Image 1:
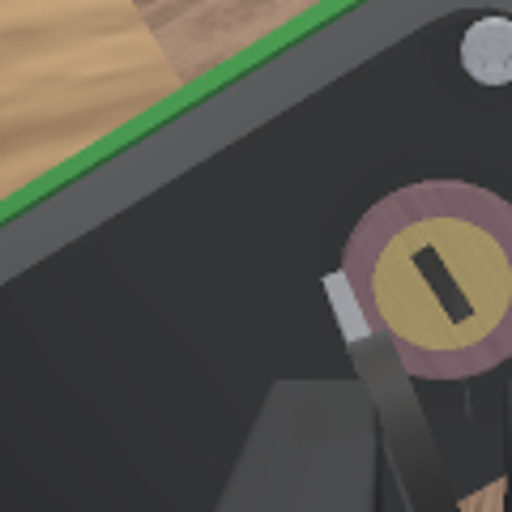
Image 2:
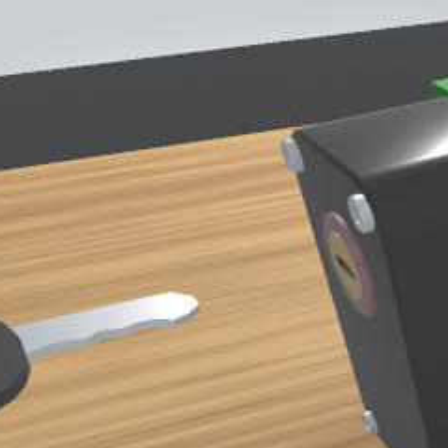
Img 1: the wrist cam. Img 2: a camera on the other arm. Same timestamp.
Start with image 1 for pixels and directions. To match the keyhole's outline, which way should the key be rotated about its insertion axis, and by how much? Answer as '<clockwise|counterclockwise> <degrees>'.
counterclockwise 14
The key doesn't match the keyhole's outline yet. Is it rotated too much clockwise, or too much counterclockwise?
It's rotated too much clockwise.
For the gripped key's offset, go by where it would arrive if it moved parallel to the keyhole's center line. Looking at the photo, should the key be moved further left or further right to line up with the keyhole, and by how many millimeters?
Further right, 9 mm
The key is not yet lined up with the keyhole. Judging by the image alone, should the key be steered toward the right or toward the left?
Toward the right
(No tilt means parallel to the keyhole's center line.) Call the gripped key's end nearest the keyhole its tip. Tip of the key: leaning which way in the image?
Left
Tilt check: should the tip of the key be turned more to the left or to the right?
right
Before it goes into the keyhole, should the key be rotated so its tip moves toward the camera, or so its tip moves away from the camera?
It should be rotated so its tip moves away from the camera.
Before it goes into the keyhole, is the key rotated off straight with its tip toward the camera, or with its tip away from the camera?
It's rotated with its tip toward the camera.
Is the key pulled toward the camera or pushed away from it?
pulled
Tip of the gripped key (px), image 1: (341, 301)
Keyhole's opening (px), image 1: (442, 284)
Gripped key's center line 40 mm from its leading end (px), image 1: (425, 496)
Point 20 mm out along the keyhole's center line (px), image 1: (442, 350)
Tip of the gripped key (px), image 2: (196, 304)
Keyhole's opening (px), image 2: (345, 266)
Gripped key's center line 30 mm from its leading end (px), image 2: (17, 345)
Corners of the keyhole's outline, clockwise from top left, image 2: (335, 253), (352, 269), (355, 281), (338, 264)
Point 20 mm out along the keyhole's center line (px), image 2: (245, 297)
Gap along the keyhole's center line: 27 mm
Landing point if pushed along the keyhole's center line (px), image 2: (330, 264)
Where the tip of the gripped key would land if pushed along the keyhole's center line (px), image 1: (353, 215)
